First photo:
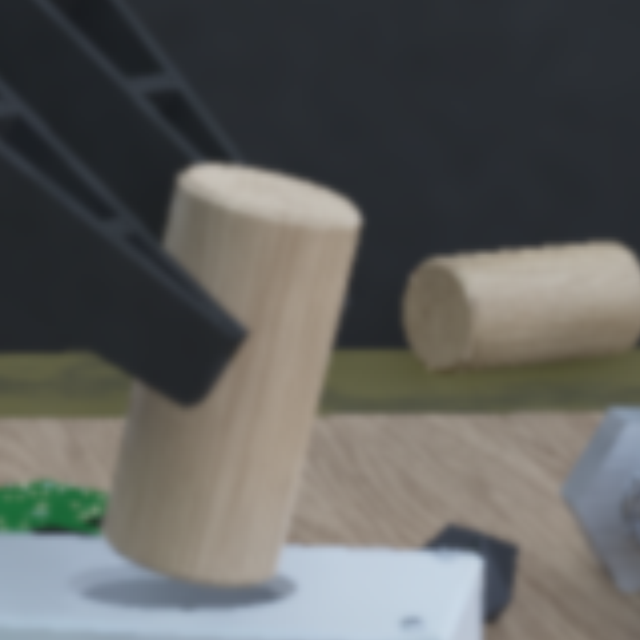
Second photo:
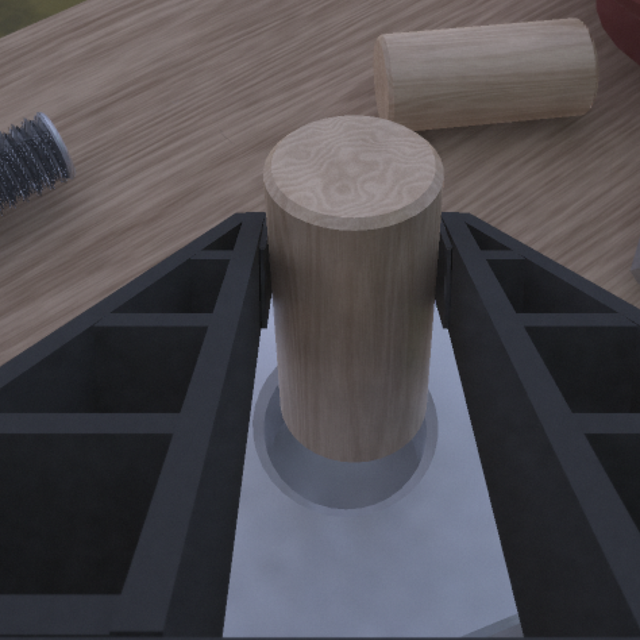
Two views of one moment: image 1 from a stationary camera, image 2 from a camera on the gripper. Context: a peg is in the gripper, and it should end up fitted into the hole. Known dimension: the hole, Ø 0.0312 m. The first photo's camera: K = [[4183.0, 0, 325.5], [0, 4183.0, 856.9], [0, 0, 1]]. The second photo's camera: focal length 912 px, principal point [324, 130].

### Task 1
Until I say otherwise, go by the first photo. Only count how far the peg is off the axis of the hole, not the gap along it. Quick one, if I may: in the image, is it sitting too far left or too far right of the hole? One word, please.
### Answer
right
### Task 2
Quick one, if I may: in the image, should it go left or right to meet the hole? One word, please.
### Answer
left
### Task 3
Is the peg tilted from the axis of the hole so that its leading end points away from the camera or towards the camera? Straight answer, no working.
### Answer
Away
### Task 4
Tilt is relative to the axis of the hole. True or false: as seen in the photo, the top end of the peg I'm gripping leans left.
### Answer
False
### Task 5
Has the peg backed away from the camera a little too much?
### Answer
No
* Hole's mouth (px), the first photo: [181, 585]
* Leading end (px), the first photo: [187, 557]
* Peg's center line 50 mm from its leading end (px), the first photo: [261, 237]
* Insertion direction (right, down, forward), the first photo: [-0.02, 0.96, 0.27]
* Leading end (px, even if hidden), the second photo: [353, 402]
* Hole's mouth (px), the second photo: [345, 421]
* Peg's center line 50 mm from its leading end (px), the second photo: [353, 198]
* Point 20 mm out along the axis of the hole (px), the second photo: [347, 373]
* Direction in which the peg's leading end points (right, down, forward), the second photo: [0.02, 0.81, 0.59]
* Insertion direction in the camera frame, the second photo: [0.00, 0.66, 0.75]
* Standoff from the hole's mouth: 4.7 mm
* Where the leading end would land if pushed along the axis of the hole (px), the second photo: [352, 412]
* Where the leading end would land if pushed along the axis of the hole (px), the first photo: [187, 588]
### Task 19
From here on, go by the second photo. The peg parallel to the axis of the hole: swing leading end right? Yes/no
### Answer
No
